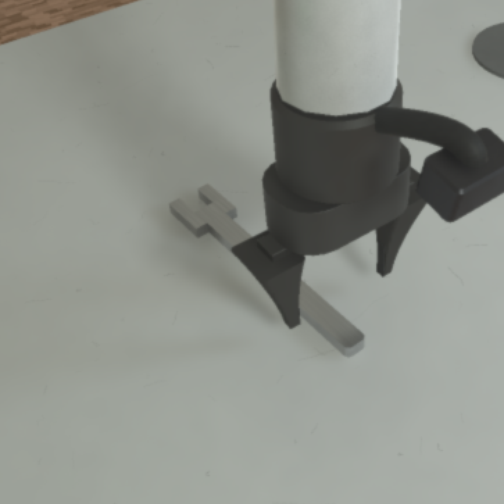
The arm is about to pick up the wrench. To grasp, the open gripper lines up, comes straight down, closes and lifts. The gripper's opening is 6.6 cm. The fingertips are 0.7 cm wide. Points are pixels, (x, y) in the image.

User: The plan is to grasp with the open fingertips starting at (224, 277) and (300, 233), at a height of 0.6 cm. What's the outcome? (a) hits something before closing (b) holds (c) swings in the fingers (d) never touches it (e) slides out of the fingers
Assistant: b
